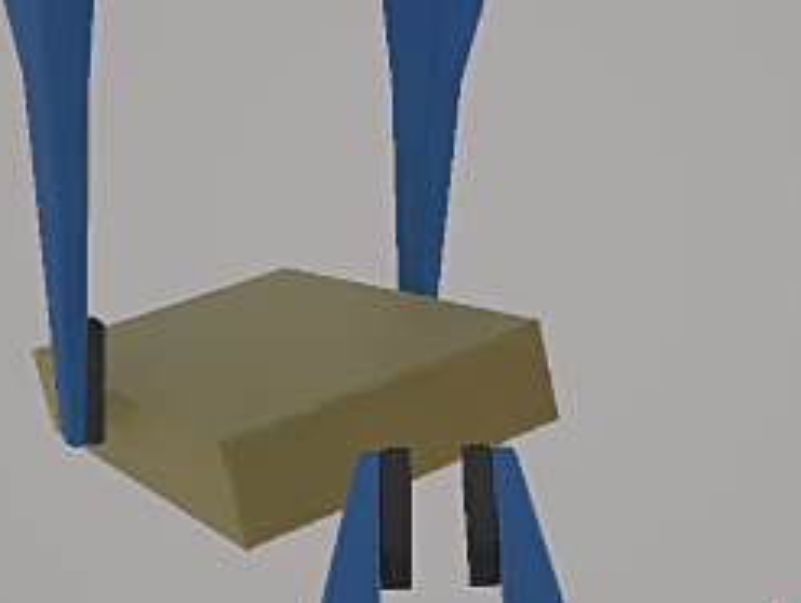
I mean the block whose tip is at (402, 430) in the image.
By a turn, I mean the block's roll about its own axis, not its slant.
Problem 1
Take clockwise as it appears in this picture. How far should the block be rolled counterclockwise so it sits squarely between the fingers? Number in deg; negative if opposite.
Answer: -15
